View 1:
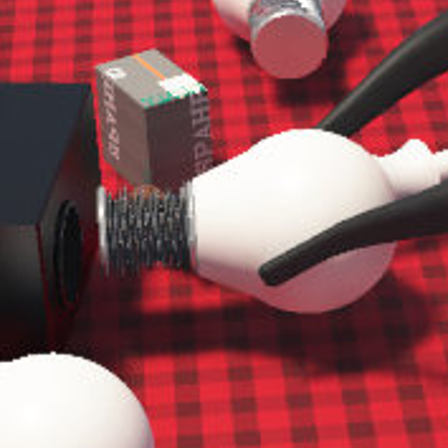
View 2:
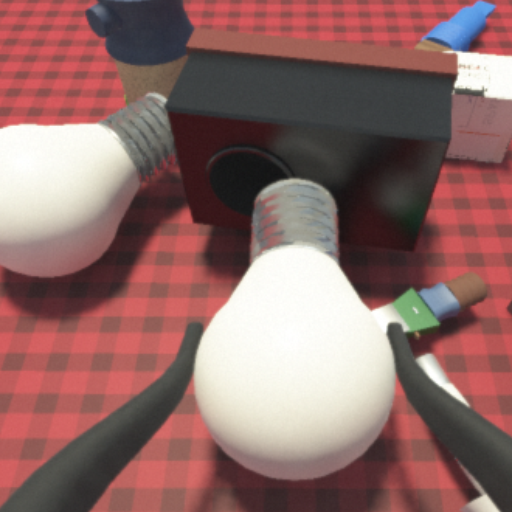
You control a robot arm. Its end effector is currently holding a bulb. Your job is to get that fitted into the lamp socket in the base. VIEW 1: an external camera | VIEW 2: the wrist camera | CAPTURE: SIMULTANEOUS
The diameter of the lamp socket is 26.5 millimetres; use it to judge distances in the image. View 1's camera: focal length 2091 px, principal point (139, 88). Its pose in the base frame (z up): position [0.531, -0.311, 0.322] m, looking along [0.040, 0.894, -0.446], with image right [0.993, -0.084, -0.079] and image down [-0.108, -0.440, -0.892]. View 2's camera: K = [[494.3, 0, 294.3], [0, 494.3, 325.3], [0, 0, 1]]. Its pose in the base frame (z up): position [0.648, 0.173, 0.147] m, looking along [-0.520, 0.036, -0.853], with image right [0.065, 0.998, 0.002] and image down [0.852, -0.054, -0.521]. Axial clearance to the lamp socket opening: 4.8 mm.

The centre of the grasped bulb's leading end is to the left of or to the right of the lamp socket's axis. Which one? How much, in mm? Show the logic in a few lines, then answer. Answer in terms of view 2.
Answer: Leading end at (294, 208), lamp socket at (250, 187)
Gap along the axis ≈ 4.8 mm
Pushed straight in, it lands at (297, 197)
Its miss has a component of 47.6 px to the right
Scale that way ≈ 3.22 px/mm
Offset = 47.6 / 3.22 = 14.8 mm
Answer: Right, 14.8 mm
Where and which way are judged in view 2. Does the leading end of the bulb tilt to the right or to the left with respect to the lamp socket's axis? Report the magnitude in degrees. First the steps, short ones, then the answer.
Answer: Leading end at (294, 208)
50 mm back along its center line: (294, 353)
If it were straight, that would be at (261, 348)
The difference has a component of 33.2 px to the right
At about 3.89 px/mm, that's 33.2 / 3.89 = 8.5 mm
Its rear end leans asin(8.5 / 50) = 10° that way, so its leading end points to the left
Answer: Left, 10 degrees
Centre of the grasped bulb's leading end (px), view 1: (99, 232)
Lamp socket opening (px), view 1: (72, 255)
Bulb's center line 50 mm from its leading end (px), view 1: (283, 222)
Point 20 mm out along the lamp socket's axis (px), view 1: (146, 256)
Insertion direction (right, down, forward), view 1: [-0.99, 0.00, 0.17]
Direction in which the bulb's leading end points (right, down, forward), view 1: [-1.00, 0.06, 0.01]
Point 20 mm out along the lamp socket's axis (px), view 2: (236, 235)
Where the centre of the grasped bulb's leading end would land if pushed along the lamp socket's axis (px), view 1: (82, 232)
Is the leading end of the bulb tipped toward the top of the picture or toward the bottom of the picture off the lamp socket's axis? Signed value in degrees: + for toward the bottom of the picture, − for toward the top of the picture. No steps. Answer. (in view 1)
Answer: 4
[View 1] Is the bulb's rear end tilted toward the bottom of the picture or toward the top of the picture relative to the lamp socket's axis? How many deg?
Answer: Up, 4 degrees
